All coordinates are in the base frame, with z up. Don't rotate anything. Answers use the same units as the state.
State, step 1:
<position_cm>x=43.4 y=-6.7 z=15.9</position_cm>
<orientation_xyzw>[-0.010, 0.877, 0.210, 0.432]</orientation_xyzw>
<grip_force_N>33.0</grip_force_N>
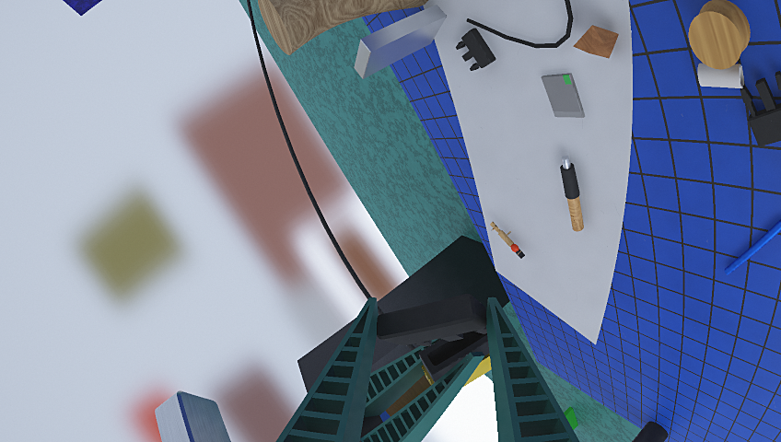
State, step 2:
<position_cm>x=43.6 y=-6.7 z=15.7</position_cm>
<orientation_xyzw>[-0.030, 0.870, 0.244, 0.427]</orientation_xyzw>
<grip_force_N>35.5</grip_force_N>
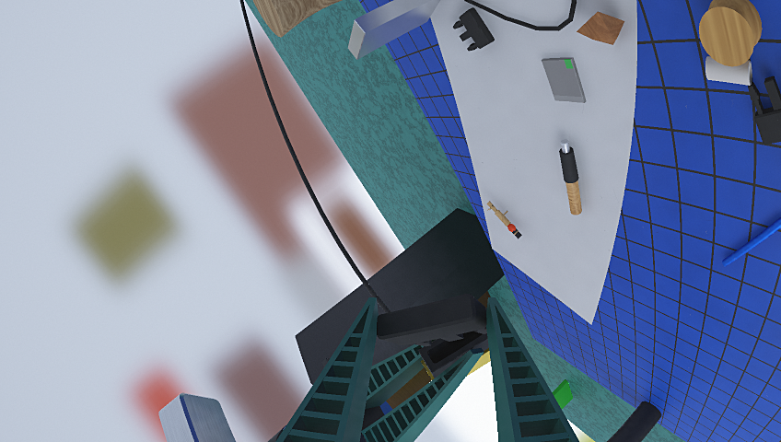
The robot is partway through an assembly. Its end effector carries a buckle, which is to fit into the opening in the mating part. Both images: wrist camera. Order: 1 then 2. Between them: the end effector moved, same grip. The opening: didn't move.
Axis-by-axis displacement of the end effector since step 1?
x=0.2 y=0.0 z=-0.2
